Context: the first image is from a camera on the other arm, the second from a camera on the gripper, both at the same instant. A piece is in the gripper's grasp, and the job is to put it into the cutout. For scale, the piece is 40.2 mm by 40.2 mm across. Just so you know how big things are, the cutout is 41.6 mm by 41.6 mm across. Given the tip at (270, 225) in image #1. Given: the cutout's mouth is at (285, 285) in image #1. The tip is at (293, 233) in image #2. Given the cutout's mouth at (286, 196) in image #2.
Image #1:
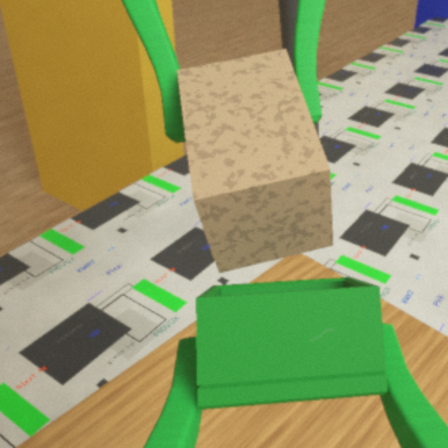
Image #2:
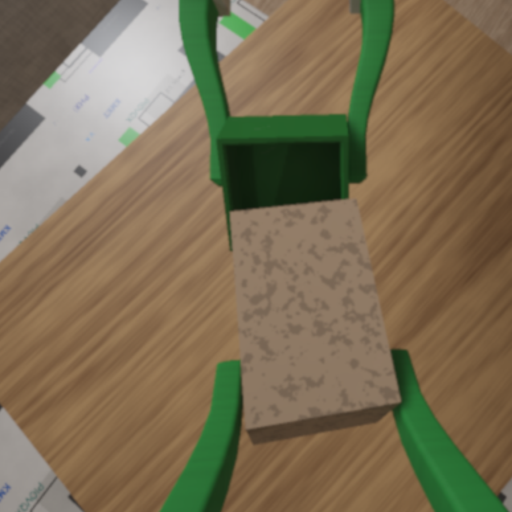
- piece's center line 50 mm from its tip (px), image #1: (245, 120)
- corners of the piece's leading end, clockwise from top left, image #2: (229, 211), (356, 198), (343, 249), (238, 262)
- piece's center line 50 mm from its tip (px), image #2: (314, 382)
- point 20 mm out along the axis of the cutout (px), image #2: (281, 222)
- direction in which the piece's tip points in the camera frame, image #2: [-0.17, -0.84, 0.51]
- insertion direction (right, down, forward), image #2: [-0.02, -0.41, 0.91]
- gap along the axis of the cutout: 18 mm
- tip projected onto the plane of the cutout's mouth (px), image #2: (296, 208)
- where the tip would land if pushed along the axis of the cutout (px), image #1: (273, 285)

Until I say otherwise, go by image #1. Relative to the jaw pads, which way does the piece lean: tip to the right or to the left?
right

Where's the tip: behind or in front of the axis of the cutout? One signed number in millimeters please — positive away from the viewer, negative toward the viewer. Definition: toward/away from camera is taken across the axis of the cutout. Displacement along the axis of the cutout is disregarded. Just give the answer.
5

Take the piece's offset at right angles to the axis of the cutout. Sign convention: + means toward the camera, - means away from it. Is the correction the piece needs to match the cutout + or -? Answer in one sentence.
The correction is +.

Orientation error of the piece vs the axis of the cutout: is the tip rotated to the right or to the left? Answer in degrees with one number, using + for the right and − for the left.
9.3

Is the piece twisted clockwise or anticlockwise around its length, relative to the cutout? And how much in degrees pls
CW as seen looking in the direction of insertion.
clockwise, 3.1°

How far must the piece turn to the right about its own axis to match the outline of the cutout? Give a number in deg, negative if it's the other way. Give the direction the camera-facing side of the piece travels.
3.1

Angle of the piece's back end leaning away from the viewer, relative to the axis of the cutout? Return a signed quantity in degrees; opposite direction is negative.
34.0

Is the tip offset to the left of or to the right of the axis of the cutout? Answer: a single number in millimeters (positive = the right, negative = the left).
-4

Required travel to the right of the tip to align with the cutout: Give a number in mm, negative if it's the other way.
4

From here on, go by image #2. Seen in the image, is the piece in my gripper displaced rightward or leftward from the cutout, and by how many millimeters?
Rightward, 4 mm
